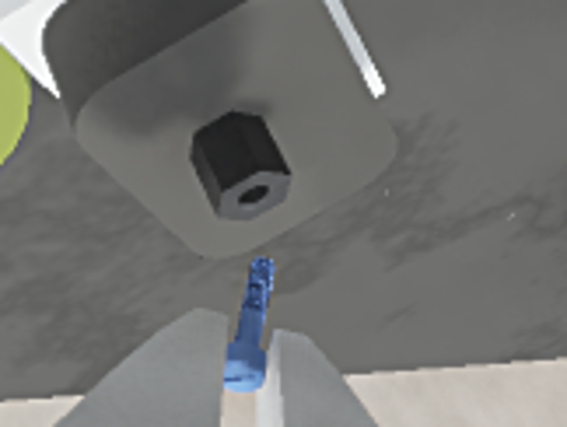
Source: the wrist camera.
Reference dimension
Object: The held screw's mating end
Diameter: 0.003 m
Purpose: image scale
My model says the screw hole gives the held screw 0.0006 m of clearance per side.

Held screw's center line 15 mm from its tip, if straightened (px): (312, 368)
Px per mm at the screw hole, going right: 7.8
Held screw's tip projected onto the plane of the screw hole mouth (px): (232, 200)
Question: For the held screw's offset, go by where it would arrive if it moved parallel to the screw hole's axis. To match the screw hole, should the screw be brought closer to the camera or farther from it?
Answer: Farther
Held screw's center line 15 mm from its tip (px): (242, 362)
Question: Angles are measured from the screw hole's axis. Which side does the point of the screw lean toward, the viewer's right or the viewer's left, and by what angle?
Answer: The viewer's right, 27°
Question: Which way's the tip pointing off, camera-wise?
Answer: Away from the camera.
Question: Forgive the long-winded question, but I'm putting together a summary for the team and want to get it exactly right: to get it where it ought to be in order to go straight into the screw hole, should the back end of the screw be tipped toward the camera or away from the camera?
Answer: Away
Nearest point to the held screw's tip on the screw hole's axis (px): (285, 259)
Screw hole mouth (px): (254, 196)
